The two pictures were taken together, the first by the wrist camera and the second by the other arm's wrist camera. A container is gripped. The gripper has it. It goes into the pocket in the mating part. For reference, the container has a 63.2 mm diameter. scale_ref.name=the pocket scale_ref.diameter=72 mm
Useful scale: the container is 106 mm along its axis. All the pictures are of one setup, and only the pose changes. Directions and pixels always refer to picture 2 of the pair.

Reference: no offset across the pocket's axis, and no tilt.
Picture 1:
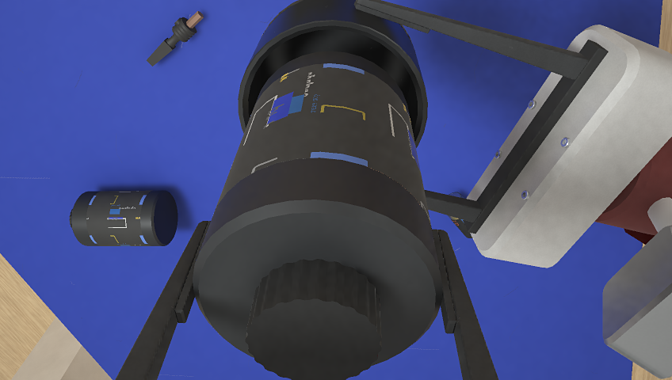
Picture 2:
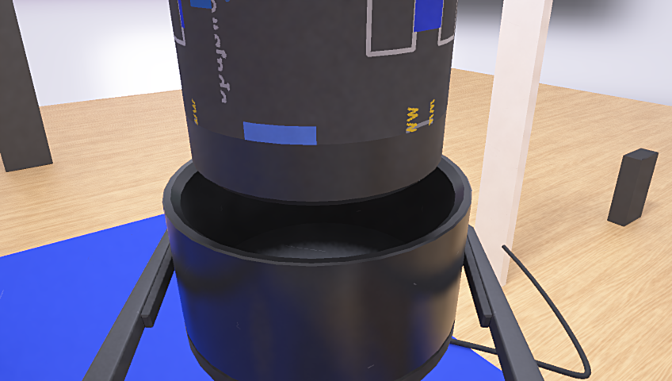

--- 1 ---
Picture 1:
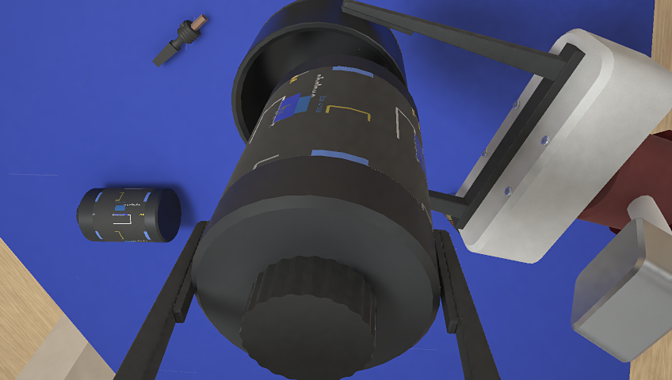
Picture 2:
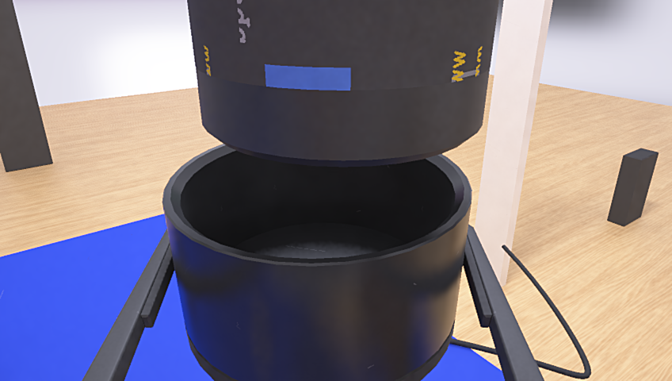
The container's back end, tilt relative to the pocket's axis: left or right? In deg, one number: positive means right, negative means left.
0
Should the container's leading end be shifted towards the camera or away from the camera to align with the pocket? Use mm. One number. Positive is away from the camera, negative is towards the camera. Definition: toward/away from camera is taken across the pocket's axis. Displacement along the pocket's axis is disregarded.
8.9
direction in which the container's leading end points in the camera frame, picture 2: [0.00, 0.91, 0.42]

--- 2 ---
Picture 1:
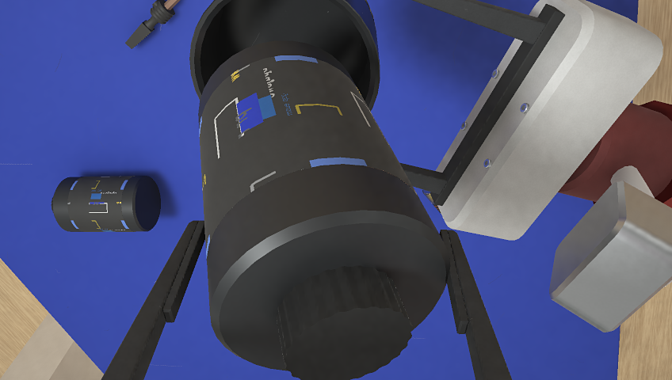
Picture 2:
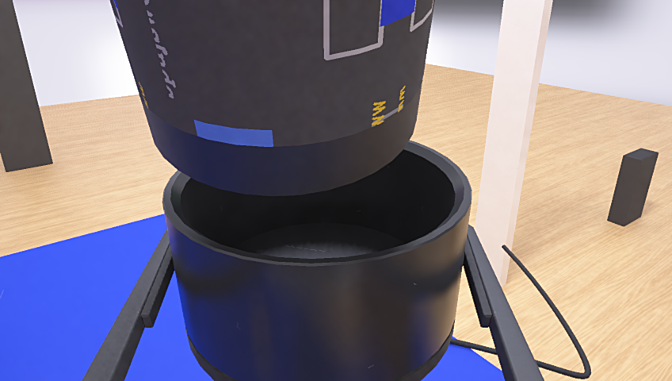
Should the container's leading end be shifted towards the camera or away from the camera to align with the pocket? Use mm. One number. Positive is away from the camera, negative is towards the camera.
2.0
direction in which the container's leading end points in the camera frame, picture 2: [-0.01, 0.73, 0.68]

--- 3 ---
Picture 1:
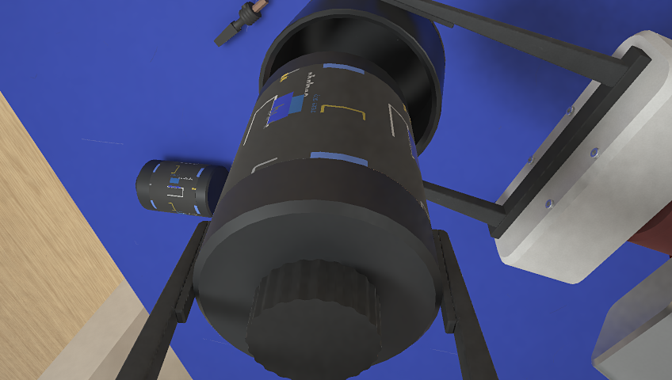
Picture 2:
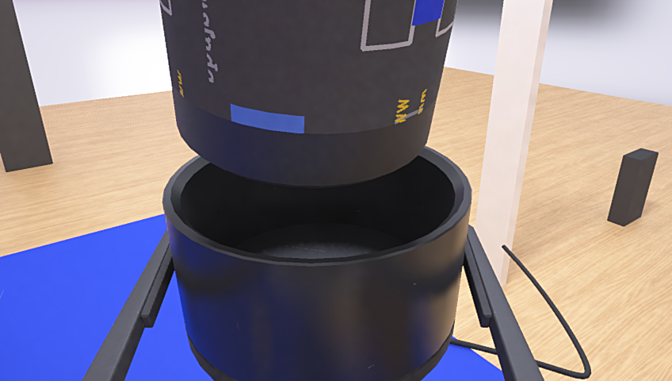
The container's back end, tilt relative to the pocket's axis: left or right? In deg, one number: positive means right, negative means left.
4
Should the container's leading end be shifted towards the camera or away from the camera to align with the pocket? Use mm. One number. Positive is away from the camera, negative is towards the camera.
-2.4
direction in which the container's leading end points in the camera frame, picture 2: [-0.08, 0.80, 0.59]
